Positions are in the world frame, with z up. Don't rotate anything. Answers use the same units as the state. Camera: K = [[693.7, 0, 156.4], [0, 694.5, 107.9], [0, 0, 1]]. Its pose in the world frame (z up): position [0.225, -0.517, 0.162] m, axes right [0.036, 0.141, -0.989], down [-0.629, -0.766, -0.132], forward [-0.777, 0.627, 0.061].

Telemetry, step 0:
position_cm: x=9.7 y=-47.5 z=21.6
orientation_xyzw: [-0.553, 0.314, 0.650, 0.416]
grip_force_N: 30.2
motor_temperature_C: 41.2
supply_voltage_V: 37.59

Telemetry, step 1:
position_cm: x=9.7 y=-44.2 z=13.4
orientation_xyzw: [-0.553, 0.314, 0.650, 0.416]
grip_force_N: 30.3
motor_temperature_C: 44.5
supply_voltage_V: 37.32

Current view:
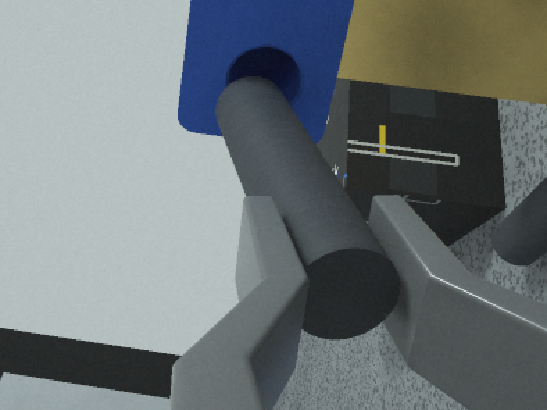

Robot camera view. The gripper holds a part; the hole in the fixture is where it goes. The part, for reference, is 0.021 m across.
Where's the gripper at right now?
x=9.7 y=-44.2 z=13.4
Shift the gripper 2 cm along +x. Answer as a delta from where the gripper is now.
x=2.0 y=0.0 z=0.0
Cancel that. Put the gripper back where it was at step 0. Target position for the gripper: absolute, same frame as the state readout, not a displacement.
x=9.7 y=-47.5 z=21.6
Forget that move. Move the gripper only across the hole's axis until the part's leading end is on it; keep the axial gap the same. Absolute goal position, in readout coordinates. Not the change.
x=10.4 y=-43.9 z=13.1
